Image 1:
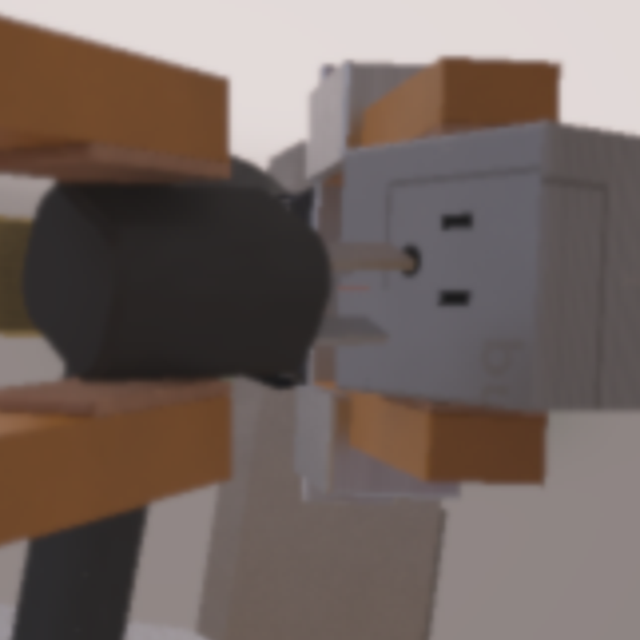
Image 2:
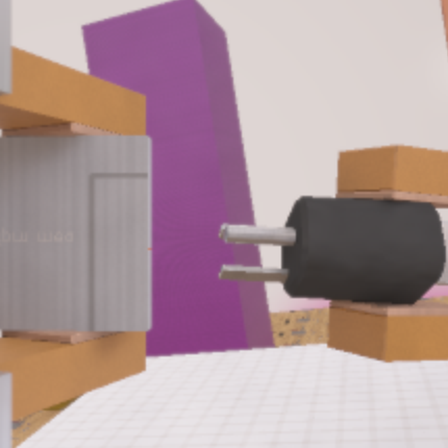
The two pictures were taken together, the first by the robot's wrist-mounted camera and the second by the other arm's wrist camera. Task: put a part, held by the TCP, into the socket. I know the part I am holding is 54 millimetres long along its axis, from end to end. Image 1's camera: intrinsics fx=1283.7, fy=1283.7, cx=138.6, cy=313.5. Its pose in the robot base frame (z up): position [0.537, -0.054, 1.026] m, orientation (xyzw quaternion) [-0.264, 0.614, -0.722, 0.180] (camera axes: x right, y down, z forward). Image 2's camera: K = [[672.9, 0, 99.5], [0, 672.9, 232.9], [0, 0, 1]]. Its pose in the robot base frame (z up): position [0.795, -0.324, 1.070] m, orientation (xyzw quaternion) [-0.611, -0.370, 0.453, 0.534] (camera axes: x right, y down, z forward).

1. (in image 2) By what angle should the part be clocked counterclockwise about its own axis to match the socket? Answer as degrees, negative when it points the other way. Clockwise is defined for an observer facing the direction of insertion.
+27

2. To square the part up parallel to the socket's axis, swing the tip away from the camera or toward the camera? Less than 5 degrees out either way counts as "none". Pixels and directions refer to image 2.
none

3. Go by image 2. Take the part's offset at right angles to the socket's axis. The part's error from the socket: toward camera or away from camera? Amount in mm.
Away from camera, 6.9 mm.

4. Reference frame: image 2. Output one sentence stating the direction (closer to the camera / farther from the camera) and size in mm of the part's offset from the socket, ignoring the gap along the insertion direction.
The part is 6.9 mm farther from the camera.
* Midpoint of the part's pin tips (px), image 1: [370, 278]
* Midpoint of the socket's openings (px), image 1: [433, 260]
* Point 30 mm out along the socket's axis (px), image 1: [291, 249]
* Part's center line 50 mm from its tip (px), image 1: [89, 280]
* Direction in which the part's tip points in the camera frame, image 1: [0.86, -0.02, 0.50]
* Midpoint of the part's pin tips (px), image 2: [222, 243]
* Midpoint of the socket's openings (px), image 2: [151, 228]
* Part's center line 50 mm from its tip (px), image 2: [409, 254]
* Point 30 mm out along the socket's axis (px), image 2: [265, 228]
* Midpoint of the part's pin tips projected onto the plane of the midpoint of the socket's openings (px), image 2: [150, 243]
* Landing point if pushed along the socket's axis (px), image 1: [462, 284]
